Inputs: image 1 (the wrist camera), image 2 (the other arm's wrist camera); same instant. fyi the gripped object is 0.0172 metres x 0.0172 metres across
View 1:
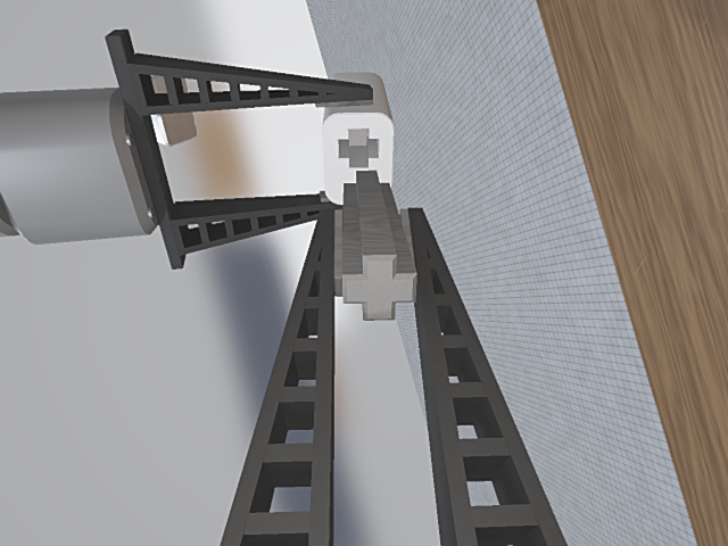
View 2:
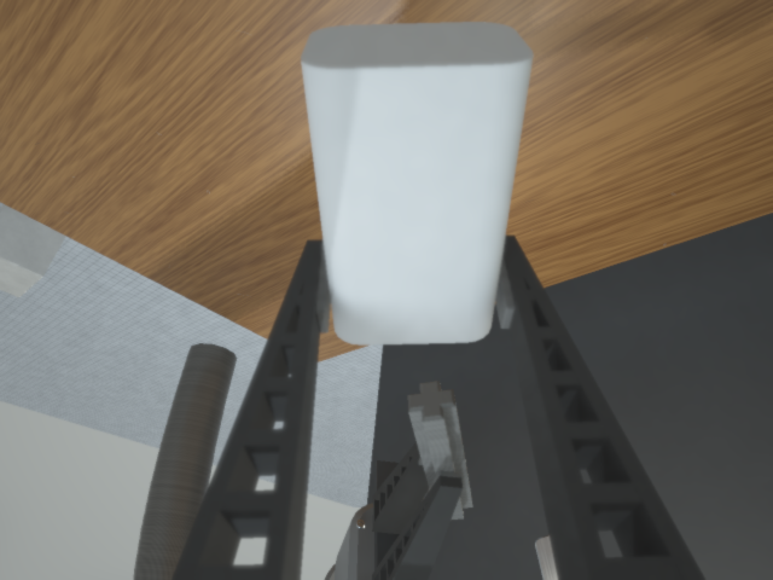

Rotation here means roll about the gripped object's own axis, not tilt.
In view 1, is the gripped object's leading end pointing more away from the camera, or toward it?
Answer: Away
